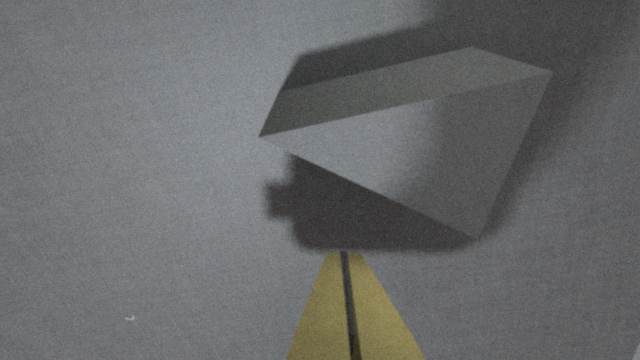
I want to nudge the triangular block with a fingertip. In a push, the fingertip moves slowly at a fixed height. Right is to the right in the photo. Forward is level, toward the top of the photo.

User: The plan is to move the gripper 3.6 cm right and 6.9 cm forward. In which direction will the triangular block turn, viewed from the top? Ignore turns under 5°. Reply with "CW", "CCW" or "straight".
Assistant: CCW

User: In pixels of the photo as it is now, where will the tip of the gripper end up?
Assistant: (473, 90)

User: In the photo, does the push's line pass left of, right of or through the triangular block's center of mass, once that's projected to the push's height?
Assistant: Right of it

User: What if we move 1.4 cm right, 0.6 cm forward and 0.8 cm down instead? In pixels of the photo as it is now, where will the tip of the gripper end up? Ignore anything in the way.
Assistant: (376, 240)

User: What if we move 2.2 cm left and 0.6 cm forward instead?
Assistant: (286, 253)

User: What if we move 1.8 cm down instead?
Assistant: (340, 236)

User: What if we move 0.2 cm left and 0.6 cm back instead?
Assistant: (337, 275)
